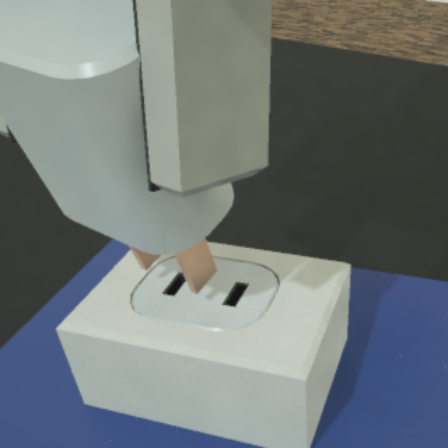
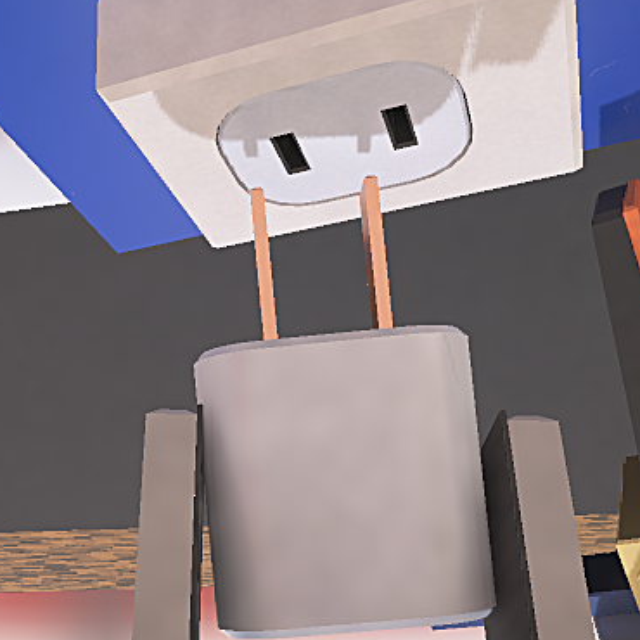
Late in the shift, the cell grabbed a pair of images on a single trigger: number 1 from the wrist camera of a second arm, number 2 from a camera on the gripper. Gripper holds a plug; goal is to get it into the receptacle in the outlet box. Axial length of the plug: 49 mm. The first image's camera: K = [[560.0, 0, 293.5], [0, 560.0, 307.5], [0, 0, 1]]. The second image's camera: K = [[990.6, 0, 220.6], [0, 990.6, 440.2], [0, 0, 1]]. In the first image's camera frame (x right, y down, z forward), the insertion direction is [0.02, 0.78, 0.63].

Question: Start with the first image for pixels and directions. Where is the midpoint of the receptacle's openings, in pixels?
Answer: [205, 288]

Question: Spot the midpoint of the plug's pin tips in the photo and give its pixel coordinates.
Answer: [179, 270]

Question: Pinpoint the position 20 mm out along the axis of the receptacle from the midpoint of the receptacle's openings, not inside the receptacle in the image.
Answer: [192, 197]

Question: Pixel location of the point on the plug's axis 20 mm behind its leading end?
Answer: [143, 193]

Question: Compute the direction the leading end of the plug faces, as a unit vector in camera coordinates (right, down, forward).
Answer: [0.13, 0.58, 0.80]

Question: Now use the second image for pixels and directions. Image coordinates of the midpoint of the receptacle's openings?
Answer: [344, 141]

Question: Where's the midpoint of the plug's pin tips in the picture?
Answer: [312, 189]

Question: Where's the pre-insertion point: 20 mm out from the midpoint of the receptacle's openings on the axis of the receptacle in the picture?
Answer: [356, 298]

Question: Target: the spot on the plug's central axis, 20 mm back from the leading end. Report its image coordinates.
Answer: [329, 362]

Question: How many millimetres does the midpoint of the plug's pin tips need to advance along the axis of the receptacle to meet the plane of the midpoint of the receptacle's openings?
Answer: 4.5 mm

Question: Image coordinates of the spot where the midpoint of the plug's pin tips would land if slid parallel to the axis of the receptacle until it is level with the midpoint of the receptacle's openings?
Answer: [310, 156]

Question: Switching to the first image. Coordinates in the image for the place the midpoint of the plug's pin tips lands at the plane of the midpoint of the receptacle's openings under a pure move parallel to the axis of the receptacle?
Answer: [182, 289]

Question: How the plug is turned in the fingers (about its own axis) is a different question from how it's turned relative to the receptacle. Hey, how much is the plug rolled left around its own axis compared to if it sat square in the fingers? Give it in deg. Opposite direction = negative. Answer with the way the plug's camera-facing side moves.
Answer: -3

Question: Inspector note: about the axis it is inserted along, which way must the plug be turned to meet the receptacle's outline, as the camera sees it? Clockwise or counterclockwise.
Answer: counterclockwise

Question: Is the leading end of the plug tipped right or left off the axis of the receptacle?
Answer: right

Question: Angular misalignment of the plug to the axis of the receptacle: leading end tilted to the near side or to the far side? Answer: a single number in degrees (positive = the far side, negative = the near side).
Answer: 13

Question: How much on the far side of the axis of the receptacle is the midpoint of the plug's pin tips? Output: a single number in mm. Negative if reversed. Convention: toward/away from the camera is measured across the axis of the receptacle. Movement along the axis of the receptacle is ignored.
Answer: 1.1

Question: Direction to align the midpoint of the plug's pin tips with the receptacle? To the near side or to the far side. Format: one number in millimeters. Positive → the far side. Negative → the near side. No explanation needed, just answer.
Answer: -1.1

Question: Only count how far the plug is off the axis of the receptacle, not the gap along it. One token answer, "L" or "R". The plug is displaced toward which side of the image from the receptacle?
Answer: L
